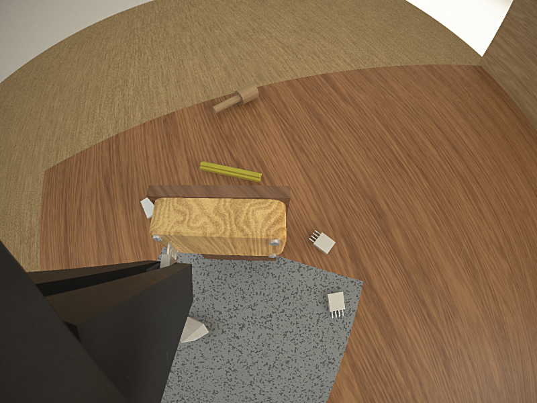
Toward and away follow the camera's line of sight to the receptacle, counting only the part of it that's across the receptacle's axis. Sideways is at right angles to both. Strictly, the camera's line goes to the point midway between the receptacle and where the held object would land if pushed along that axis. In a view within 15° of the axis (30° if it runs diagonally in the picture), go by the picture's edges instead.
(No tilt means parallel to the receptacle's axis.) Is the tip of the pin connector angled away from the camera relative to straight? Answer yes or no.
yes
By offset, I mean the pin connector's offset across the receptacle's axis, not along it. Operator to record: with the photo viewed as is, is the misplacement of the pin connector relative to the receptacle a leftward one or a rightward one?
Leftward
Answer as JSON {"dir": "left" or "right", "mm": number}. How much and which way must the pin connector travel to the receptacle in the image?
{"dir": "right", "mm": 1.2}
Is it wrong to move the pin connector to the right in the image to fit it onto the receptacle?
No
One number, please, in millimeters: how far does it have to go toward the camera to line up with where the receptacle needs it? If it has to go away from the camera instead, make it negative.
-3.4 mm
